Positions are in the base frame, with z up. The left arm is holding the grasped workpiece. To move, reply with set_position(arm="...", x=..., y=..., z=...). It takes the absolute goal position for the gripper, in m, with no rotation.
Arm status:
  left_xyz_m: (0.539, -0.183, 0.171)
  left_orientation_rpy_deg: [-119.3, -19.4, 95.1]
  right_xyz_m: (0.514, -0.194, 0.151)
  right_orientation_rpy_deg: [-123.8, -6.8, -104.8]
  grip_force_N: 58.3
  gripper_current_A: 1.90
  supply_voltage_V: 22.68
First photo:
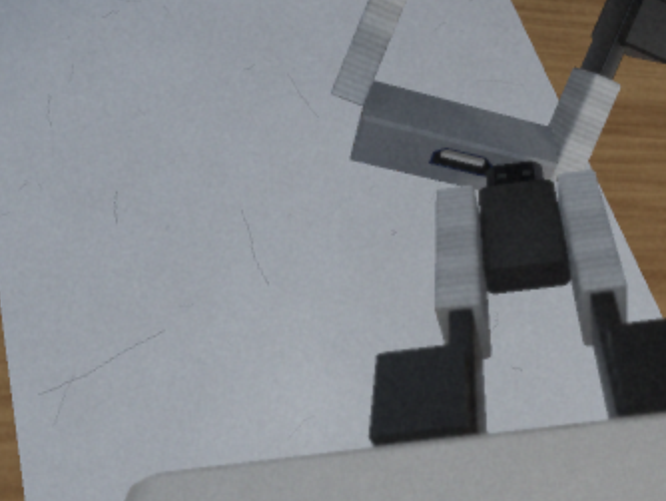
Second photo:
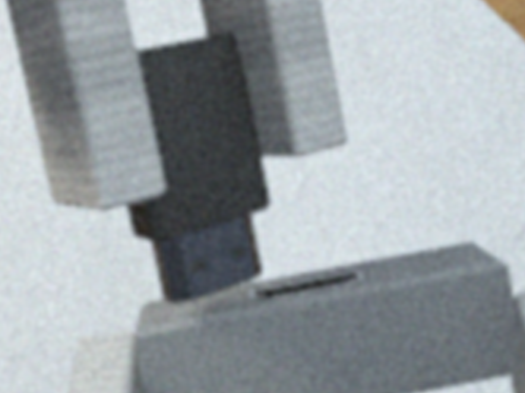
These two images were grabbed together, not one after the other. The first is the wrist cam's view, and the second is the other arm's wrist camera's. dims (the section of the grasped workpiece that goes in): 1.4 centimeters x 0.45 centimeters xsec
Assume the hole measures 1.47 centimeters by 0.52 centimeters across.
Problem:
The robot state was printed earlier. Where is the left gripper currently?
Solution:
(0.539, -0.183, 0.171)
